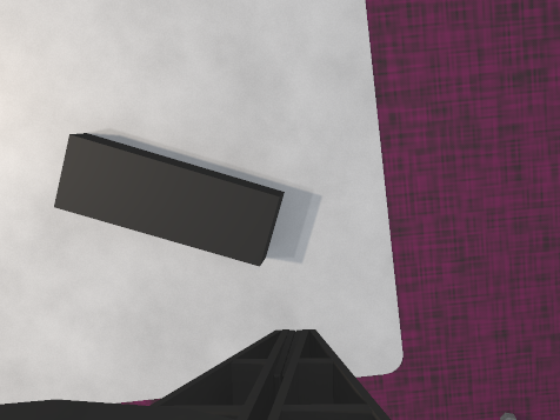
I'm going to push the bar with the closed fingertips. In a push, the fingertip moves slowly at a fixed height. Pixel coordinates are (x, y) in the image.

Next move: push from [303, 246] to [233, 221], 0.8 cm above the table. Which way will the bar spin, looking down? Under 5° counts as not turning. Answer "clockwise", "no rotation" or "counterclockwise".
no rotation
